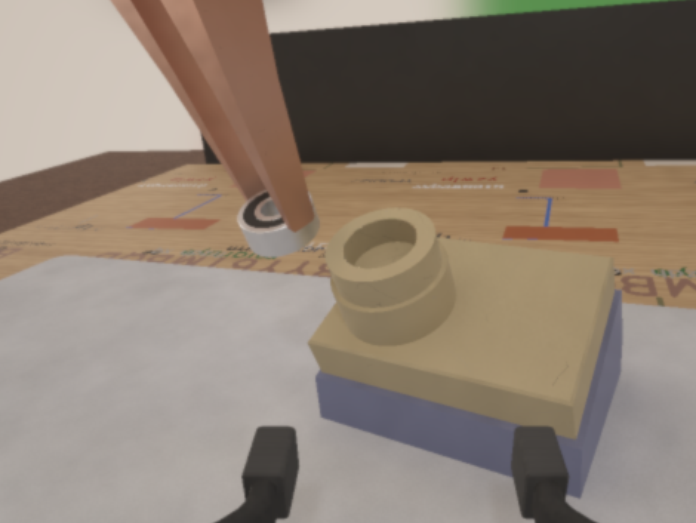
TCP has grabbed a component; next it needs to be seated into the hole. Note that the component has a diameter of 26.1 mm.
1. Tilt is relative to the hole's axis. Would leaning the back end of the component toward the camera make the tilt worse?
Yes
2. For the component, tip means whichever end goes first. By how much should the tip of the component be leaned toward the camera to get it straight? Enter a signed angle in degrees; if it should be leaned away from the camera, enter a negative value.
4°
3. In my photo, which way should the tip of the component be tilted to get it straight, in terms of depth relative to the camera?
Toward the camera
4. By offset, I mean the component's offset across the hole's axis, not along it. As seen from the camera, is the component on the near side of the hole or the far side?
far
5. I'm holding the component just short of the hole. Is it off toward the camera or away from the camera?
It's off away from the camera.
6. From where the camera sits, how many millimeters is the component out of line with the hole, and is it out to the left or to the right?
29.7 mm, to the left
